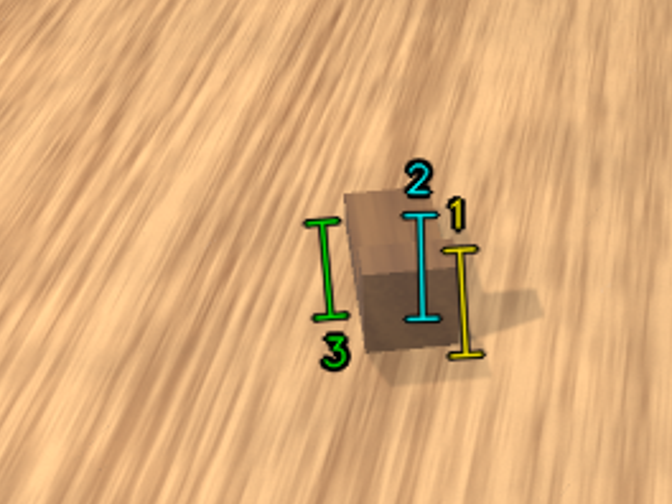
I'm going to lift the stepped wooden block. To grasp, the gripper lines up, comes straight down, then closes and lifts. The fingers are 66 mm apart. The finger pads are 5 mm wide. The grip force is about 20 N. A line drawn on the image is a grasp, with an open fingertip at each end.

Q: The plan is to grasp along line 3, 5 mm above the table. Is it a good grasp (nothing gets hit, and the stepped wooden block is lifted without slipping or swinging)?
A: No
